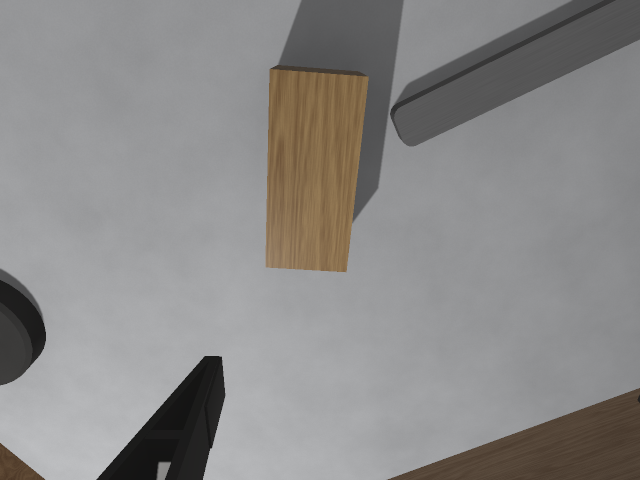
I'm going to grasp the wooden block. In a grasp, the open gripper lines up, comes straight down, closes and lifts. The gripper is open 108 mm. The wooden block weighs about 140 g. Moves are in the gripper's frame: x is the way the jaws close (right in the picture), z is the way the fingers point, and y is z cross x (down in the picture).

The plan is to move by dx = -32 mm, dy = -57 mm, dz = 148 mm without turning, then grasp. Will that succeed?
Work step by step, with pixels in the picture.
Open fingertips: [211, 84] and [420, 89]
Their height above the table: 31 mm
Way in: clear.
The fingers overlap it by 18 mm from their tips.
Width at the pads: 46 mm
Once gripped, the pads press on it head-on.
Weight: about 140 g
Center of mass: [312, 169], 45 mm horizontally from the middle of where it's gripped
The pads can hold that.
Answer: Yes.

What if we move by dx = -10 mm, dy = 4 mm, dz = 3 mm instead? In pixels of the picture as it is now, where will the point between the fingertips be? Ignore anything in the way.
[395, 381]

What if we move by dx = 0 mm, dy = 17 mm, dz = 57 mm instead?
[392, 307]
